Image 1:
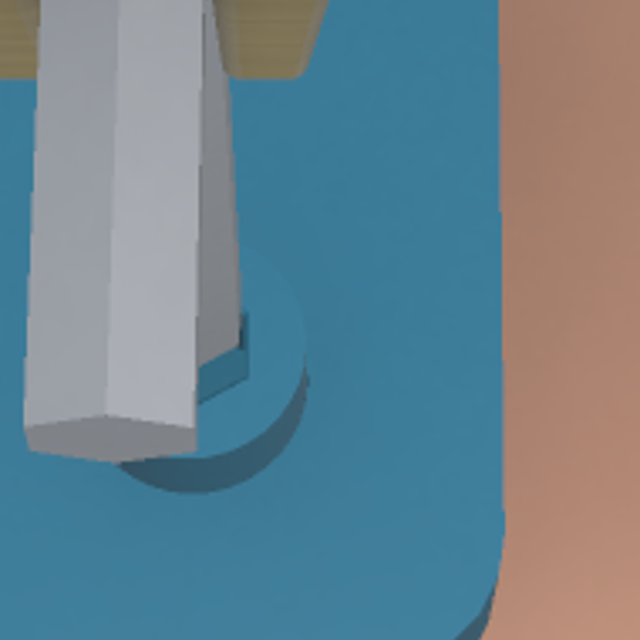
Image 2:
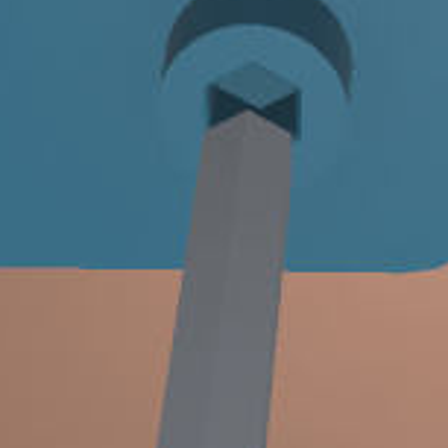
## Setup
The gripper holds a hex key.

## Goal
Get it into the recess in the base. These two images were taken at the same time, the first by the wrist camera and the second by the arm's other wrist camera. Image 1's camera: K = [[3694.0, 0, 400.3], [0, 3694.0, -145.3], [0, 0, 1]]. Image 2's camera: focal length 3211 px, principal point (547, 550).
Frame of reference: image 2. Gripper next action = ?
It's lined up and straight, so guide it straight in.
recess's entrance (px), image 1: (190, 344)
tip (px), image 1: (187, 316)
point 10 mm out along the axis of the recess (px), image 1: (182, 275)
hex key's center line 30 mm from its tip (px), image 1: (160, 68)
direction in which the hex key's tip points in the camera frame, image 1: [-0.02, 0.39, 0.92]
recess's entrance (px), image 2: (252, 112)
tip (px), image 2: (248, 152)
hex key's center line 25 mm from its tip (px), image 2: (217, 404)
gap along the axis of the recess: 4.5 mm
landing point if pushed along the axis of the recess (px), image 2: (253, 114)
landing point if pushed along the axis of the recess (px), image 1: (190, 345)
